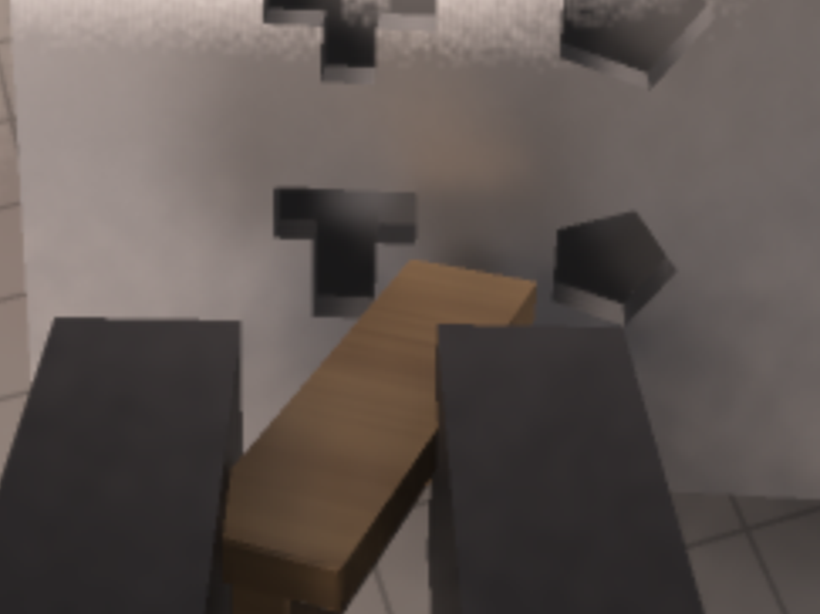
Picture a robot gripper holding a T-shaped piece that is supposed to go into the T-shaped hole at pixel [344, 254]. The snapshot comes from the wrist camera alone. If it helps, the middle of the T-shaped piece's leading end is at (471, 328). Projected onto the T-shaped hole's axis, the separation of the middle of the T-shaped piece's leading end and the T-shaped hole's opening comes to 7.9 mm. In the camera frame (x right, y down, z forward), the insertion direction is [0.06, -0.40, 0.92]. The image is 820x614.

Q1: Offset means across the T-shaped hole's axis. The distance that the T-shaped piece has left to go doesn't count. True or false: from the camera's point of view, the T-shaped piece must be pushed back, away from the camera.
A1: False
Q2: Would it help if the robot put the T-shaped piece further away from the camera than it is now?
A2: No
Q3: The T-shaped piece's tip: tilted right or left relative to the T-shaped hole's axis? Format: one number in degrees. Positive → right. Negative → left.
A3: +17
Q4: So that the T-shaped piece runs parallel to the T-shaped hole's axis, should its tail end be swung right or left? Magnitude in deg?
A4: 17 degrees right
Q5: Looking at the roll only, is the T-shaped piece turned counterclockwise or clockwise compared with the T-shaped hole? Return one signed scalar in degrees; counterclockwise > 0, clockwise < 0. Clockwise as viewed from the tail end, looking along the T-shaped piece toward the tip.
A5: 0
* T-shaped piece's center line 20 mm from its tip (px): (376, 459)
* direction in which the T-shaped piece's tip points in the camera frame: [0.35, -0.36, 0.86]
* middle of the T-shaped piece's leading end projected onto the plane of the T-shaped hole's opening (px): (472, 281)
